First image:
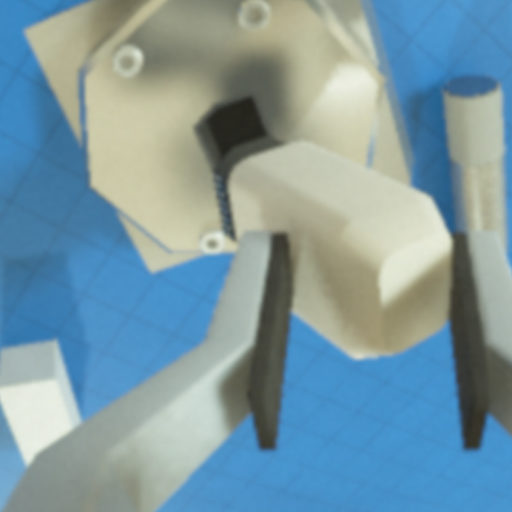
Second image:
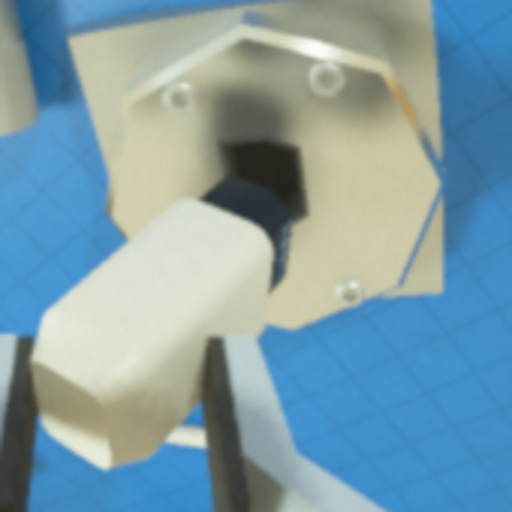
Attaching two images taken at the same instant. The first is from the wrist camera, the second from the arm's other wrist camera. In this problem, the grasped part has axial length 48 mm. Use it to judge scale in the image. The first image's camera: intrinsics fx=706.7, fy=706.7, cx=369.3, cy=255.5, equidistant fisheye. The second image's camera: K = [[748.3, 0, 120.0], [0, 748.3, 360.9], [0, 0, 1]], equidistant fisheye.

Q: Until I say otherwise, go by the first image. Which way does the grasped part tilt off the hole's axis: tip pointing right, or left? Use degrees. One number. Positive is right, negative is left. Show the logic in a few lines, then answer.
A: Tip at (246, 191)
30 mm back along its center line: (341, 248)
If it were straight, that would be at (255, 292)
The difference has a component of 89.9 px right
At about 6.48 px/mm, that's 89.9 / 6.48 = 13.9 mm
Its back end leans asin(13.9 / 30) = 28° that way, so its tip points left
Answer: -28
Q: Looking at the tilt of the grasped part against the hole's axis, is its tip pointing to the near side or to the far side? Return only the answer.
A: far side
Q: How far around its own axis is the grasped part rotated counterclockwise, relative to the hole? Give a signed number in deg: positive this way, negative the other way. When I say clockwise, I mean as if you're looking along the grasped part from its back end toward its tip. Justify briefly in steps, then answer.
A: Across its tip, its midline runs from (216, 202) to (274, 181)
Matched to the hole, that would run from (219, 209) to (272, 174)
So it's rolled about 14° clockwise
Answer: -14
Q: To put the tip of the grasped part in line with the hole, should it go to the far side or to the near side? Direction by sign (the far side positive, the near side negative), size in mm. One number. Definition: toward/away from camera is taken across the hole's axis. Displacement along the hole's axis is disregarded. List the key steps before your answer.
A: The first image: tip at (246, 191), hole at (238, 144)
The second image: tip at (258, 231), hole at (265, 186)
Let g be the gap along the axis, d the offset away from the first image's camera, and s the offset to the right in the first image
s ≈ 0.8 mm
In the first image it looks 8.9 mm out along the axis: 0.45 g + 0.89 d - 0.01 s = 8.9
In the second image it looks 7.8 mm out along the axis: 0.47 g - 0.88 d - 0.07 s = 7.8
Solving: g = 18.2 mm, d = 0.8 mm
Answer: -0.8
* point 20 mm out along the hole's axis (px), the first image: (241, 193)
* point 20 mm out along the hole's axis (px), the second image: (262, 242)
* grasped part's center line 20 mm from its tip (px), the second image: (190, 298)
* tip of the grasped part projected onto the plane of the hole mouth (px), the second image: (262, 181)
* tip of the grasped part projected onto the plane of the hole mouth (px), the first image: (242, 147)
